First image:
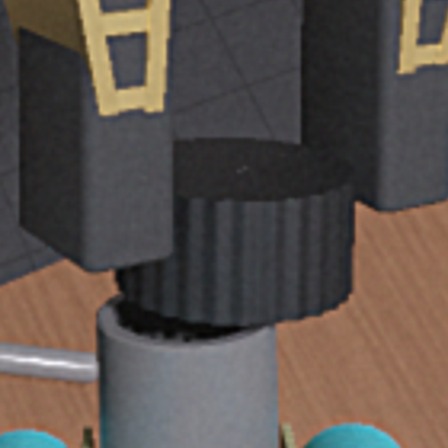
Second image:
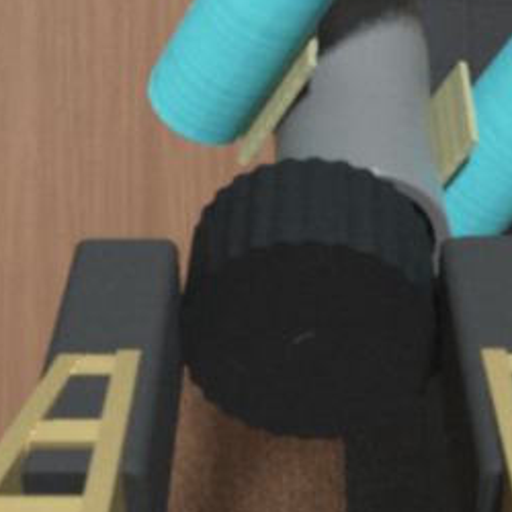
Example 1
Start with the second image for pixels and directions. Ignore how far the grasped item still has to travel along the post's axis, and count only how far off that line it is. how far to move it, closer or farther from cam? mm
farther, 1 mm
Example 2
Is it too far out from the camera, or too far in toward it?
Too far in toward the camera, 1 mm.
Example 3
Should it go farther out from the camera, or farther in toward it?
Farther out from the camera, 1 mm.
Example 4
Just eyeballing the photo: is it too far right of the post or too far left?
It's too far left.
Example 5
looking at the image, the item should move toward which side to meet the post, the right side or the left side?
the right side
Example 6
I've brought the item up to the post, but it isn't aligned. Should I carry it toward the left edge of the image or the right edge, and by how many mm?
The right edge, 5 mm
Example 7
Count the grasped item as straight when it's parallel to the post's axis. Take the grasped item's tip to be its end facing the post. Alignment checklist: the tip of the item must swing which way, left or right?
left
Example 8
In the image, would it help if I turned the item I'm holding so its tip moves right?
No
